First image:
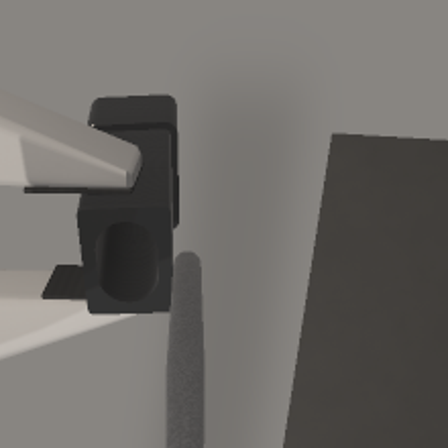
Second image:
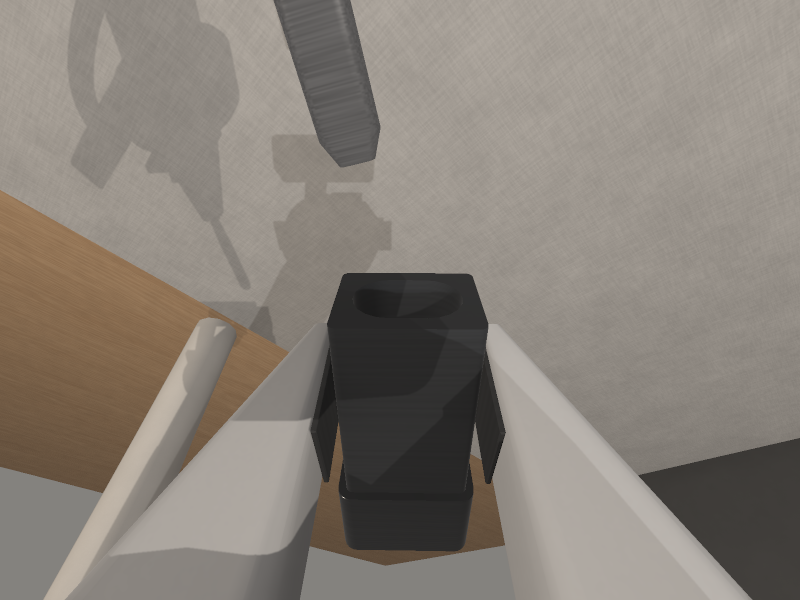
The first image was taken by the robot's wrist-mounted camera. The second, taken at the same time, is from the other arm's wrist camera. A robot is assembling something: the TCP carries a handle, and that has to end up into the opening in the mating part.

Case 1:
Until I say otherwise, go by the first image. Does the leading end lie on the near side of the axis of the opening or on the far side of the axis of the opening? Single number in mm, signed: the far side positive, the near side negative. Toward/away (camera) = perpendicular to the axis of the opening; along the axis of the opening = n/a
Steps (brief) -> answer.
The first image: leading end at [187, 273], opening at [127, 263]
The second image: leading end at [357, 162], opening at [407, 297]
Let g be the gap along the axis, d the offset away from the first image's camera, and s the offset to the right in the first image
s ≈ 10.3 mm
In the first image it looks 0.7 mm out along the axis: 0.5 g + 0.87 d - 0.06 s = 0.7
In the second image it looks 20.6 mm out along the axis: 0.87 g - 0.03 d + 0.5 s = 20.6
Solving: g = 17.5 mm, d = -8.5 mm
Answer: -8.5

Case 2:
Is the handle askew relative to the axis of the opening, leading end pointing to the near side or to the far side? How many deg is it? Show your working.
If it were straight, the handle would be seen about 30° from end-on
It's seen about 17° from end-on
Its tail end leans 30 - 17 = 13° to the near side, so its leading end points to the far side
Answer: 13 degrees to the far side

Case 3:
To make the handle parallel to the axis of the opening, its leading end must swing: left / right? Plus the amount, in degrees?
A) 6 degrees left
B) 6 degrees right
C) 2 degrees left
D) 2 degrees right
C

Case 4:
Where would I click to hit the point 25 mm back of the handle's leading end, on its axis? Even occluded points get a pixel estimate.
[186, 331]

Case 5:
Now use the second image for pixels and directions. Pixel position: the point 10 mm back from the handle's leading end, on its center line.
[337, 89]

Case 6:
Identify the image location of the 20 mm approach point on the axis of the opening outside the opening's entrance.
[408, 158]

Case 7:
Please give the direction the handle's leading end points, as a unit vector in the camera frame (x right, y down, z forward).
[0.23, 0.83, 0.51]

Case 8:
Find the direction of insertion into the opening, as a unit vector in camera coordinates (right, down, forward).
[0.00, 0.86, 0.51]

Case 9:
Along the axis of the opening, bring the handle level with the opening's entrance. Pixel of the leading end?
[363, 266]

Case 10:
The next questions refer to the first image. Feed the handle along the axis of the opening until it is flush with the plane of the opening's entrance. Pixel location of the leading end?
[185, 222]

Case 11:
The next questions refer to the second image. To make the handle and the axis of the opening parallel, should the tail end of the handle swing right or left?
Right

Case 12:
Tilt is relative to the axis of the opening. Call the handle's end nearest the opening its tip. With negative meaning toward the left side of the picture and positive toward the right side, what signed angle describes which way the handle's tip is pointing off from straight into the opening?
+13°
